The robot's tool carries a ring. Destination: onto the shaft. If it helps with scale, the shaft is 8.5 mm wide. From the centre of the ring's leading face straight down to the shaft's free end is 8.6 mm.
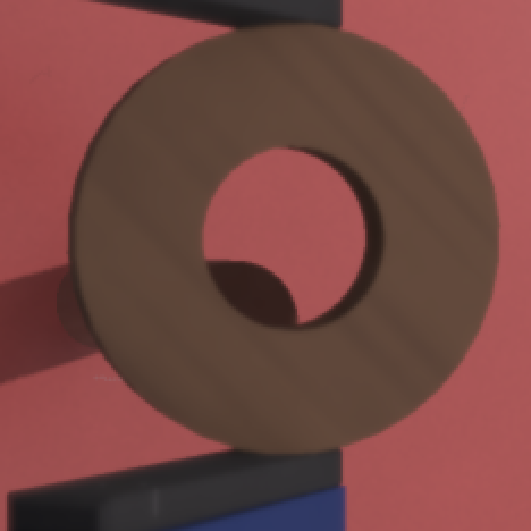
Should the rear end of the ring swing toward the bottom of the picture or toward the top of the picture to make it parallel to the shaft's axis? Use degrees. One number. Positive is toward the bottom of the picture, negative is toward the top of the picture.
-1

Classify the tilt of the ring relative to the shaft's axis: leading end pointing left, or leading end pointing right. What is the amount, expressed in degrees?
3° right

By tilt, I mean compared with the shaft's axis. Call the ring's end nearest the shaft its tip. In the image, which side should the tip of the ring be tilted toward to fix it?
Left

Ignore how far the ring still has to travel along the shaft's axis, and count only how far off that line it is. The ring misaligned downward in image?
No

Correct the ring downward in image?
Yes
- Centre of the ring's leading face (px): (278, 237)
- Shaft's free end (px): (236, 324)
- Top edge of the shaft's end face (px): (236, 260)
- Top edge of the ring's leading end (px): (279, 29)
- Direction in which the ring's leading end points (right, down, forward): [-0.32, -0.02, 0.95]
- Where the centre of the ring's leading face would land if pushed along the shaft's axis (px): (245, 237)
